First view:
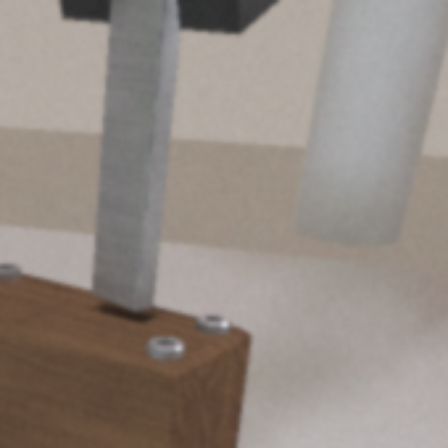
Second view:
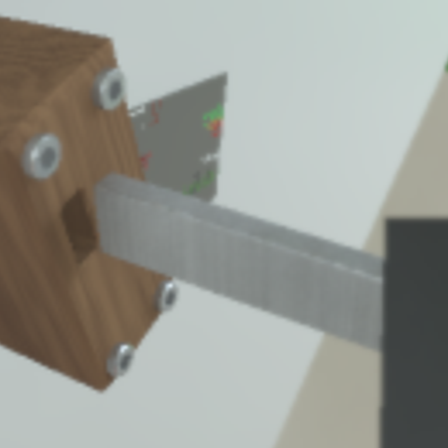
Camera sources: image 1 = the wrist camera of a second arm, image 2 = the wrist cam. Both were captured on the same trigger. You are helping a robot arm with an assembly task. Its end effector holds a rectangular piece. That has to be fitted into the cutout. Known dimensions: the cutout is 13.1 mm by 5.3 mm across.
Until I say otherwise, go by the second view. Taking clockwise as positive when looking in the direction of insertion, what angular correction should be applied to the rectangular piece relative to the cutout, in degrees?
-13°
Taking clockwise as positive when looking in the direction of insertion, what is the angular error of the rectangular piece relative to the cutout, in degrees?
13°
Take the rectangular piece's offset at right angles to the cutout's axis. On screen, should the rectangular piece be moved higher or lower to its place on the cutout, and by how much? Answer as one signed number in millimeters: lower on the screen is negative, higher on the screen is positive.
-3.7 mm
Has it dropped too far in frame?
No
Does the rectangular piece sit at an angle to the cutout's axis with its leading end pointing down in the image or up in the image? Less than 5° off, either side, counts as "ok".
ok
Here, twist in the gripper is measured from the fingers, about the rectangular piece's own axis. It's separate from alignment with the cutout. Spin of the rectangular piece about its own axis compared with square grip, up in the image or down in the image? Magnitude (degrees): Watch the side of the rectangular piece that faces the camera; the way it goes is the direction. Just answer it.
13° up
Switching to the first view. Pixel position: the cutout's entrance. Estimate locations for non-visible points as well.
[121, 311]
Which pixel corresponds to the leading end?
[122, 299]
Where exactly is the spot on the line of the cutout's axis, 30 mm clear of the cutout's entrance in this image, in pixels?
[131, 152]
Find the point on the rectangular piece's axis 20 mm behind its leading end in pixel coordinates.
[130, 193]
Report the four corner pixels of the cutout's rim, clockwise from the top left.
[86, 307], [101, 301], [156, 315], [141, 322]
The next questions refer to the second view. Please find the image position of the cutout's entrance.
[81, 228]
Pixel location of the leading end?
[107, 213]
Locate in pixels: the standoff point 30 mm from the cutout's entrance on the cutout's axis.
[243, 286]
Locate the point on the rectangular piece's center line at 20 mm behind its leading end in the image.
[213, 249]
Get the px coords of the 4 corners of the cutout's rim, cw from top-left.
[81, 188], [100, 244], [82, 266], [61, 211]
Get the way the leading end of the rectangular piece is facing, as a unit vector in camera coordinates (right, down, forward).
[-0.92, -0.31, 0.24]
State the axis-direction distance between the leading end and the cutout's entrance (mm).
3.7
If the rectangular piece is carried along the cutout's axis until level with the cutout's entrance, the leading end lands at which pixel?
[89, 206]
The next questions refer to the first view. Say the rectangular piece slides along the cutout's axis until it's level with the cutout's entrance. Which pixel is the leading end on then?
[120, 317]
